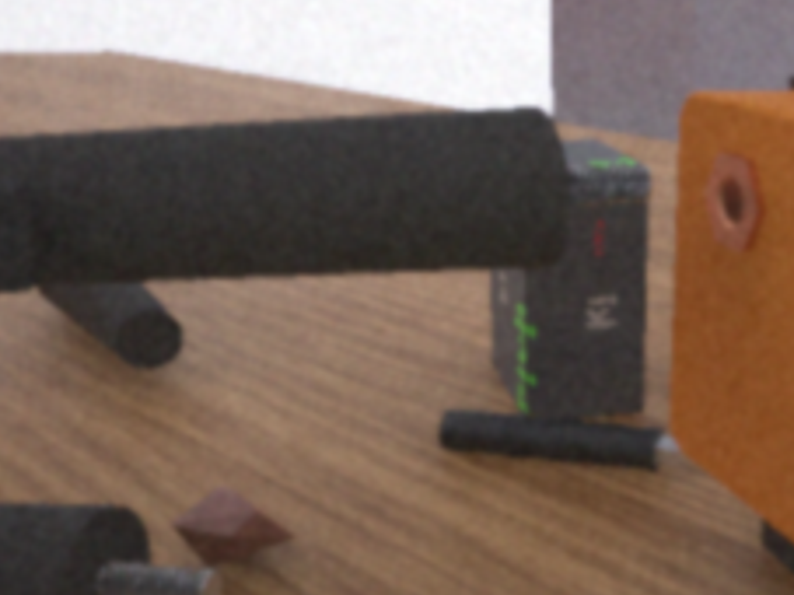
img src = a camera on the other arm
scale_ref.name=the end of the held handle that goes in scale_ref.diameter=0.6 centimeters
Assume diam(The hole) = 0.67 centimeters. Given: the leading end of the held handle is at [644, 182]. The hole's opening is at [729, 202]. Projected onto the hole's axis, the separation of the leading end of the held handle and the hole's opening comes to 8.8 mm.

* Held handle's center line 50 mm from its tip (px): [300, 198]
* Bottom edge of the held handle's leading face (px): [646, 201]
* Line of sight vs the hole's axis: 59.9°
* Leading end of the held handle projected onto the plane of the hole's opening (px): [695, 180]
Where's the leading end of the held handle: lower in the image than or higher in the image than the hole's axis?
Higher
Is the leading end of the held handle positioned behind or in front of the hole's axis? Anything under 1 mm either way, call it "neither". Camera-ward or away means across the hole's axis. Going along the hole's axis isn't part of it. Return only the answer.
Behind
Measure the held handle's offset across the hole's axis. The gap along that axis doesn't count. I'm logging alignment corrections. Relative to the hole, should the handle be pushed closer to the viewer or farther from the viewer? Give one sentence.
It should be pushed closer to the viewer.
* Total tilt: 0.3°
